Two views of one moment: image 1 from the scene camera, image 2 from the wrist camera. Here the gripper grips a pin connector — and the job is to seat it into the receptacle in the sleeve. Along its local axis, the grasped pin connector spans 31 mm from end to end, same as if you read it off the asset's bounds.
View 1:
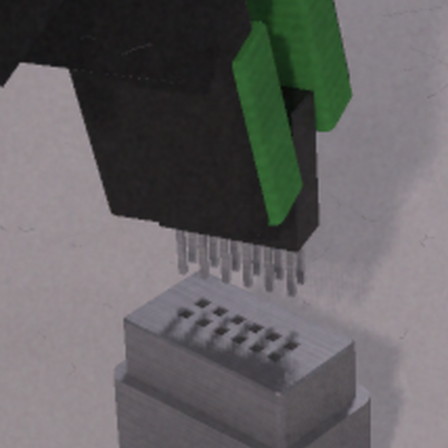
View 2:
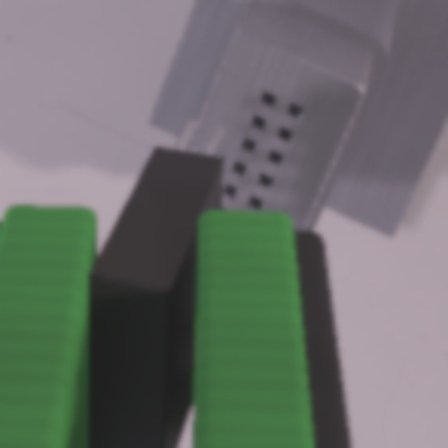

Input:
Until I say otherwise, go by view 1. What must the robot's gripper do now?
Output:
Roll the pin connector 18° clockwise, as seen from its rear end. Move the pin connector 1.0 mm left and 5.4 mm toward the camera. Then guide it straight in.
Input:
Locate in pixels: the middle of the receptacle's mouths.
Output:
(238, 329)
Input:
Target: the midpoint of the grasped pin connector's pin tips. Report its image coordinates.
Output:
(242, 277)
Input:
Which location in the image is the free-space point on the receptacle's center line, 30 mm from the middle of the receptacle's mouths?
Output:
(230, 152)
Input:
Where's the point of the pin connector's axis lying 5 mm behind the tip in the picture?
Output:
(240, 248)
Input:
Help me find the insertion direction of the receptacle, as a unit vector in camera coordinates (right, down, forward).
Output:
[0.01, 0.88, 0.47]
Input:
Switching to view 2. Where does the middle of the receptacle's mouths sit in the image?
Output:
(256, 164)
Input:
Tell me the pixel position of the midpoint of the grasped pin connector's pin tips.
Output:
(205, 192)
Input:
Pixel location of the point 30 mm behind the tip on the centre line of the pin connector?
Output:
(130, 375)
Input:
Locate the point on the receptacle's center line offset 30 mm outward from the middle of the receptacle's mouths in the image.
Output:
(199, 329)
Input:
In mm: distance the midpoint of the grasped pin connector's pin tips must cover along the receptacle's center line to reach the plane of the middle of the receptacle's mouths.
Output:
5.4 mm
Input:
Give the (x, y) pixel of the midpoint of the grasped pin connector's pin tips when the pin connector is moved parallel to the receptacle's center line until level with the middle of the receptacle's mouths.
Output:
(215, 167)
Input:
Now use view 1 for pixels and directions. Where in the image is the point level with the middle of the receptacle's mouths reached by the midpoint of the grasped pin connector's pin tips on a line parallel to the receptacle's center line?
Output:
(243, 308)
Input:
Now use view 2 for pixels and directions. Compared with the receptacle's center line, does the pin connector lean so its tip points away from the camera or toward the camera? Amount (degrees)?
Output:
toward, 1°
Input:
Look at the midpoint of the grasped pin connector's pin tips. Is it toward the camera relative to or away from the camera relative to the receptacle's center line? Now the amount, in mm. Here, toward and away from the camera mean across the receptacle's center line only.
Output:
away, 2.9 mm
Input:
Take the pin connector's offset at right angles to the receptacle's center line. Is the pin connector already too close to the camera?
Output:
No
